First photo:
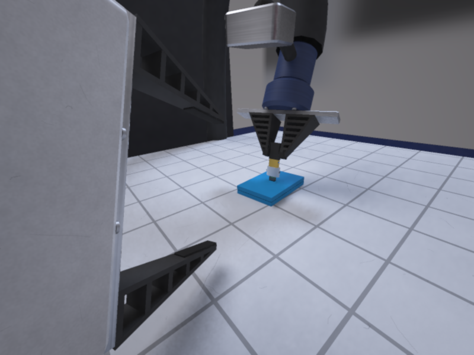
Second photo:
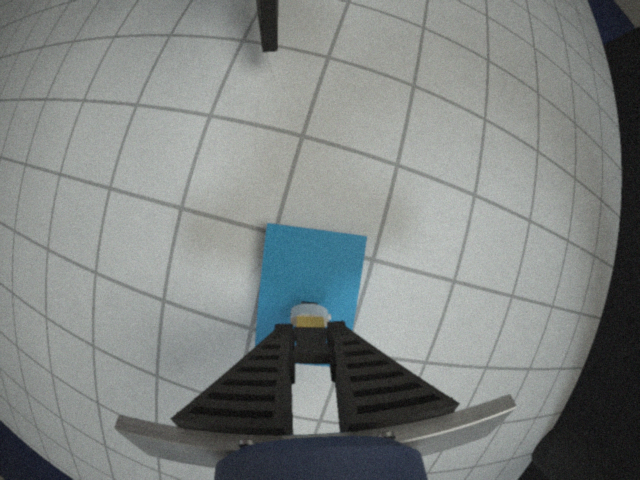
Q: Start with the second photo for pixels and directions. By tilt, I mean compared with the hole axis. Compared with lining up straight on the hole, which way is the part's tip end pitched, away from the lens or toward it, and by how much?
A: Toward the lens, 7°
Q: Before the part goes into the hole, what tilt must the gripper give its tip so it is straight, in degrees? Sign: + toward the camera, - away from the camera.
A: -7°
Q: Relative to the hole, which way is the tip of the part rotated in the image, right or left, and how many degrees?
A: Right, 2 degrees
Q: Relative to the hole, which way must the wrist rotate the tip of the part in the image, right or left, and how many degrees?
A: Left, 2 degrees
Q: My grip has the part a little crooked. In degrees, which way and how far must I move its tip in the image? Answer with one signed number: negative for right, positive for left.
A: 2°
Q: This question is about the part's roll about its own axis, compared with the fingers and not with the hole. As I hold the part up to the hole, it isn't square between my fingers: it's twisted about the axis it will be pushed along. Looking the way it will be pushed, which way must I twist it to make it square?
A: Counterclockwise
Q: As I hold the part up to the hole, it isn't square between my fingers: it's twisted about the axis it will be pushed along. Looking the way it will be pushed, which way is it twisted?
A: Clockwise
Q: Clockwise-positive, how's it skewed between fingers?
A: +6°
